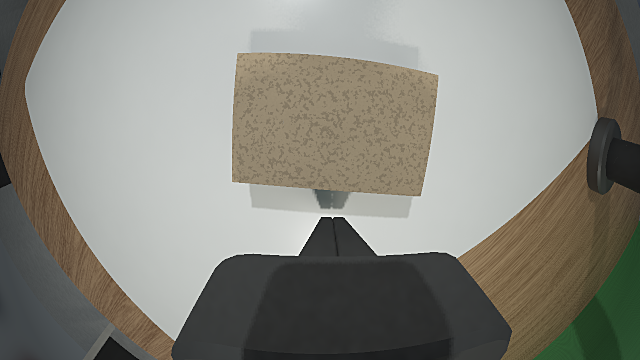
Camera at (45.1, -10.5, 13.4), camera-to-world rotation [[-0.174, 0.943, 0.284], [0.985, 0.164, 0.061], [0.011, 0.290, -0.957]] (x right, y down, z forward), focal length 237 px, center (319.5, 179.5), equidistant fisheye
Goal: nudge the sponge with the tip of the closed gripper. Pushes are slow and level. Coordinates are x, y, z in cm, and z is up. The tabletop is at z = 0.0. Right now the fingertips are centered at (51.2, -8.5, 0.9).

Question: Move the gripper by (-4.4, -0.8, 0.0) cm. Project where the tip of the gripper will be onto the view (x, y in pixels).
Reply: (332, 144)

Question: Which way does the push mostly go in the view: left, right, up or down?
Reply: up

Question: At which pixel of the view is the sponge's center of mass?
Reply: (333, 123)

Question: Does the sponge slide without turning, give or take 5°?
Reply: Yes
